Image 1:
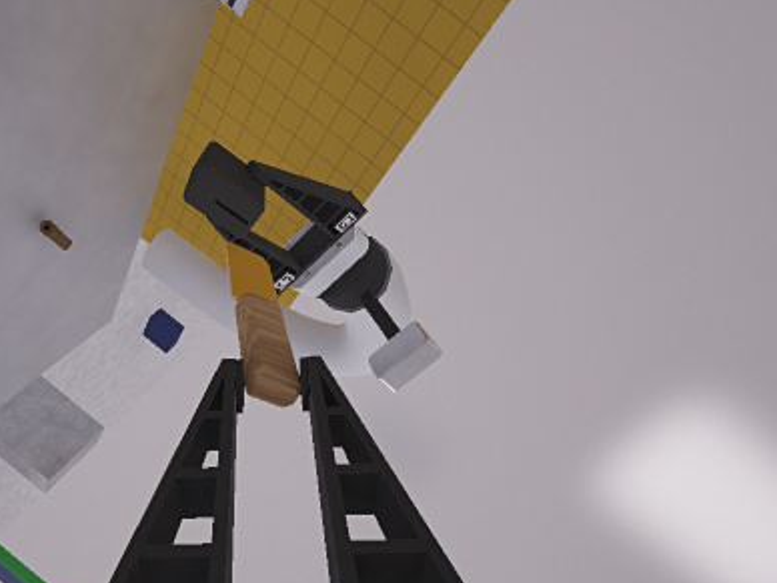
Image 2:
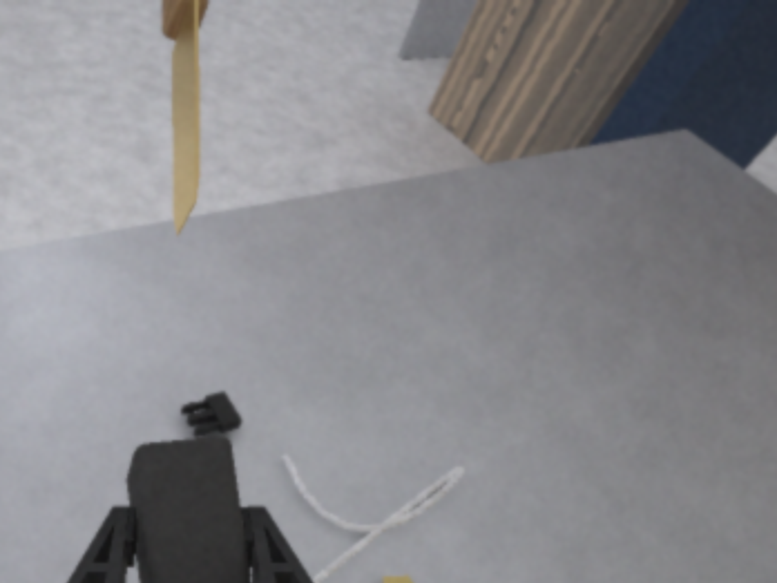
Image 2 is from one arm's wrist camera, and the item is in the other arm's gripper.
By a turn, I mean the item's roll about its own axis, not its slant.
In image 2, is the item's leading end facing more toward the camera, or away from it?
toward

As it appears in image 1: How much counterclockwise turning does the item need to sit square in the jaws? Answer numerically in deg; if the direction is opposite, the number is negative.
29.9
